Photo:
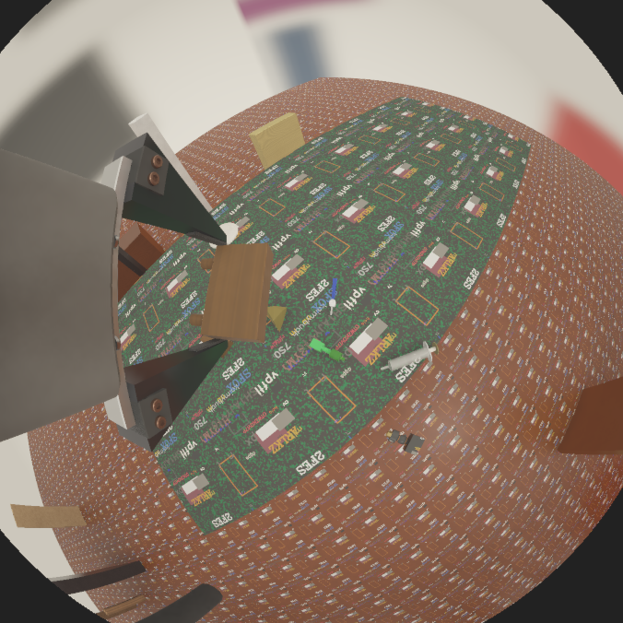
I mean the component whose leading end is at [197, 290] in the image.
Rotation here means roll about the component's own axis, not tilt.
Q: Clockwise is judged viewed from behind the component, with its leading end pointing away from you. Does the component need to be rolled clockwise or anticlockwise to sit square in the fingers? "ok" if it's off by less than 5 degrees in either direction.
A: anticlockwise

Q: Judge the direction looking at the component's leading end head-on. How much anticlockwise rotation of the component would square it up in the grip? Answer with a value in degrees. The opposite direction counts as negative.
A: -19

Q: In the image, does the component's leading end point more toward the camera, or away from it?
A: away
